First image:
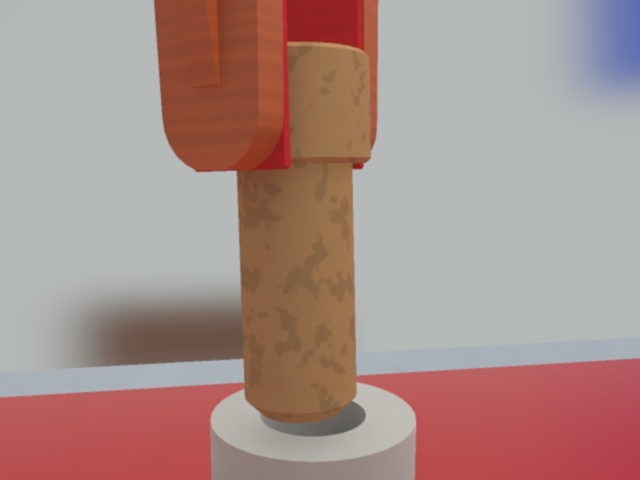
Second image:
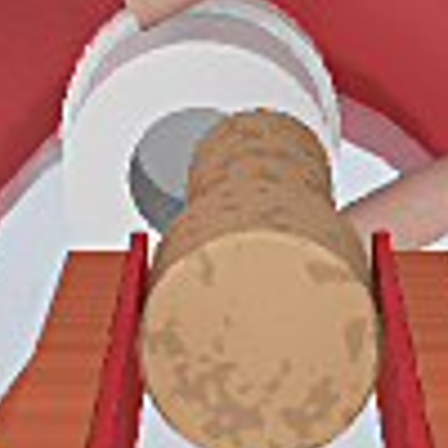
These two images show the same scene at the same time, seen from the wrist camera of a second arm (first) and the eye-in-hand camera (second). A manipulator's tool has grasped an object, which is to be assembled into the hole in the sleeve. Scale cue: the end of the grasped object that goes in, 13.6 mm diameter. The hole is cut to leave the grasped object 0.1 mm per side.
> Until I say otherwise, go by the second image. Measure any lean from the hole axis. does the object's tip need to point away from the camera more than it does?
yes
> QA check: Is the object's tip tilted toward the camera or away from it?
The tip is tilted 2.3° toward the camera.
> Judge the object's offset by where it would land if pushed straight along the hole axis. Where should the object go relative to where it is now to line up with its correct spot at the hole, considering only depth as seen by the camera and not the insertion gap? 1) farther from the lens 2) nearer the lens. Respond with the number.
1
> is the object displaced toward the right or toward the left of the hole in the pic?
toward the right
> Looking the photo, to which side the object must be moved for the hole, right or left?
Left
